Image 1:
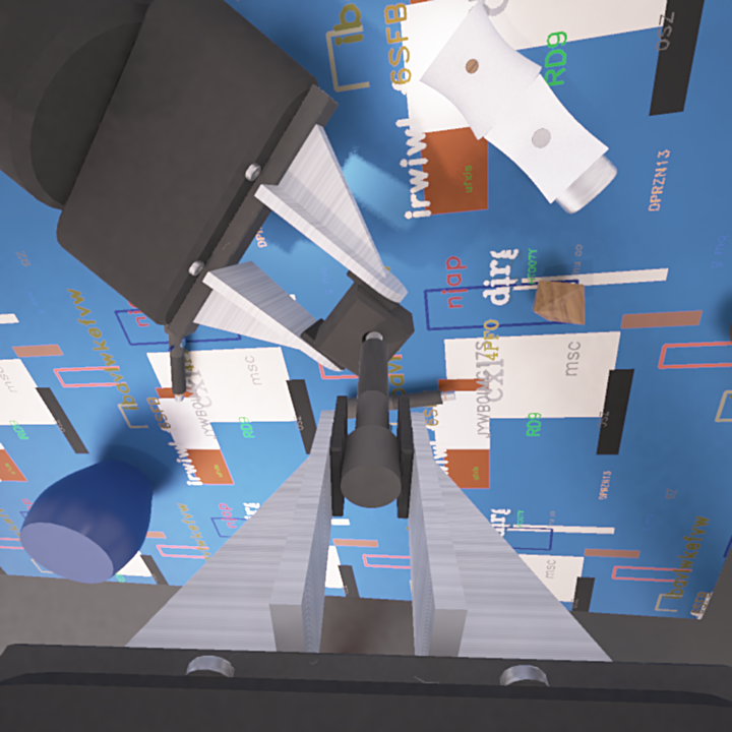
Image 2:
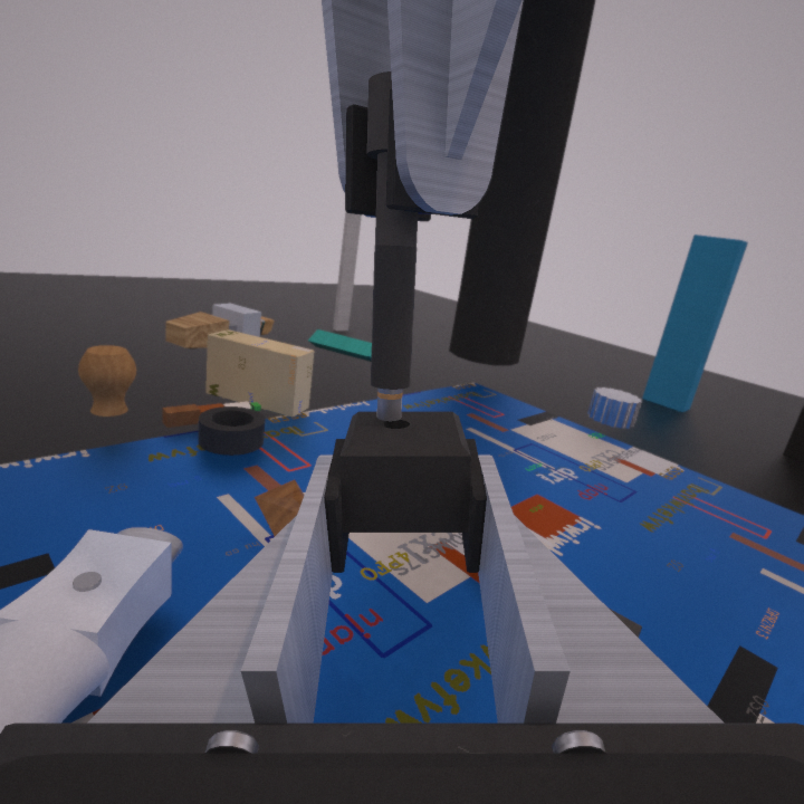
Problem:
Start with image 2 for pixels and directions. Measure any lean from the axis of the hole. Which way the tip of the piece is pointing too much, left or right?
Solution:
It points too much to the left.
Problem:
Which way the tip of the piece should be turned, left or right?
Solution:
It should be turned to the right.
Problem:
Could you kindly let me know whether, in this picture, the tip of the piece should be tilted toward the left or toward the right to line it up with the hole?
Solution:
The tip should be tilted toward the right.
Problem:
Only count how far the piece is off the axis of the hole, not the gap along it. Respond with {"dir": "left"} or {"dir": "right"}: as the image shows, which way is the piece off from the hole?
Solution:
{"dir": "left"}
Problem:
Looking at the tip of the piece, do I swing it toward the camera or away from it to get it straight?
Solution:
Away
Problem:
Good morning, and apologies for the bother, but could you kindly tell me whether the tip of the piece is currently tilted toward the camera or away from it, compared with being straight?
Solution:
Toward
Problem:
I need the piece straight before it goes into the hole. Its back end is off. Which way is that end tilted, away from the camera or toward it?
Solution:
Away from the camera.
